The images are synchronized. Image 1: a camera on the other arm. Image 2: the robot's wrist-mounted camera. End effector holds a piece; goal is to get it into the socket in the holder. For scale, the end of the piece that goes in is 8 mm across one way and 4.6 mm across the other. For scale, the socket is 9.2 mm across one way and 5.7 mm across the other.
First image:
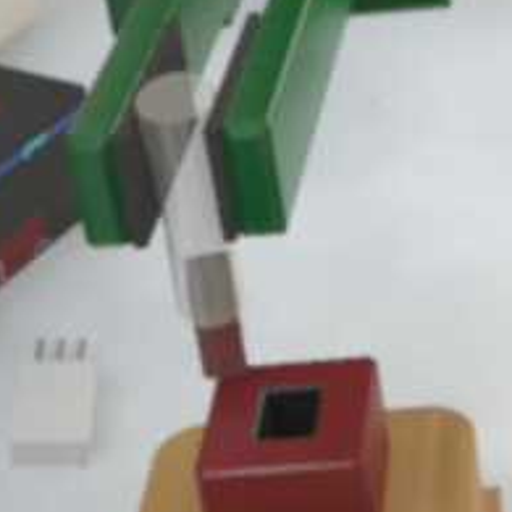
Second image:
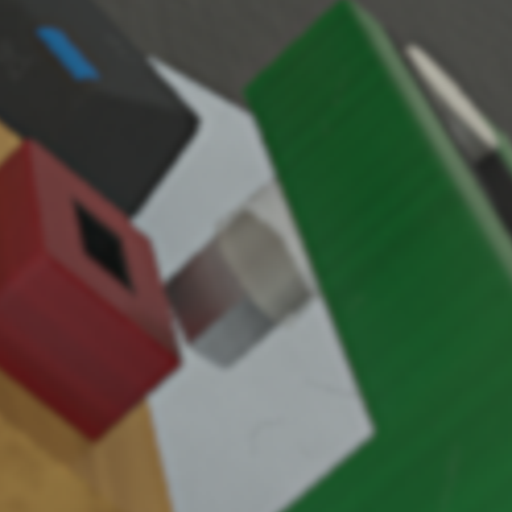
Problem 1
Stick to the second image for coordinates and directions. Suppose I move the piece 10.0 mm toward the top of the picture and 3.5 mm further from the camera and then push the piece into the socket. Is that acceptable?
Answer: Not yet. Roll the piece 10° clockwise, as seen from its tail end. Then make that move, and slide it straight in.
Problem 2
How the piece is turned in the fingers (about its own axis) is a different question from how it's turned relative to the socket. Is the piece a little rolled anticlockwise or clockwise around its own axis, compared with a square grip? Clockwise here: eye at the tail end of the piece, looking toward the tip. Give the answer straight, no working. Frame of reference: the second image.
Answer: Anticlockwise
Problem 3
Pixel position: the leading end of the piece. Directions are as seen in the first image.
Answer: (225, 359)
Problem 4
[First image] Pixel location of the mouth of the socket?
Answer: (288, 411)
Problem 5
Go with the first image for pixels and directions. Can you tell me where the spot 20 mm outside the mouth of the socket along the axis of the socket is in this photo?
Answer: (256, 234)
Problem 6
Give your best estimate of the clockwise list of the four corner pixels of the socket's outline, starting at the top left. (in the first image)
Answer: (264, 389), (320, 385), (312, 434), (254, 439)
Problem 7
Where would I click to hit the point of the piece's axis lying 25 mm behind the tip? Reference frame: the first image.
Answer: (183, 139)
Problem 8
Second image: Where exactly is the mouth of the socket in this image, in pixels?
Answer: (103, 244)
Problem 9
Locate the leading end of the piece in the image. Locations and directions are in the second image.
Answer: (190, 329)
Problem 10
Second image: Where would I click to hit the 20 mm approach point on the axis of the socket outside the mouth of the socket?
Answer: (266, 92)
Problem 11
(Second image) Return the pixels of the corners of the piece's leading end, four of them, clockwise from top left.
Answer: (163, 289), (194, 312), (219, 369), (186, 347)
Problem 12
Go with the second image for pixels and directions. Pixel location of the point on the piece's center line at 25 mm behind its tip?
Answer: (410, 132)
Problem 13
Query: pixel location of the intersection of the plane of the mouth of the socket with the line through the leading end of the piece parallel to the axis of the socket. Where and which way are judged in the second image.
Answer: (174, 344)
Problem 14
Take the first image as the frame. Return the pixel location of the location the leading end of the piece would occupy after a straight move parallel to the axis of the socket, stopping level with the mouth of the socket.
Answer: (228, 376)
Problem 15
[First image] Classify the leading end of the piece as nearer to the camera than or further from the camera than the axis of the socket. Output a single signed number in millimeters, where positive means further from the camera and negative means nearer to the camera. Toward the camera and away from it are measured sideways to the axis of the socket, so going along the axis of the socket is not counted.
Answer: +9.2
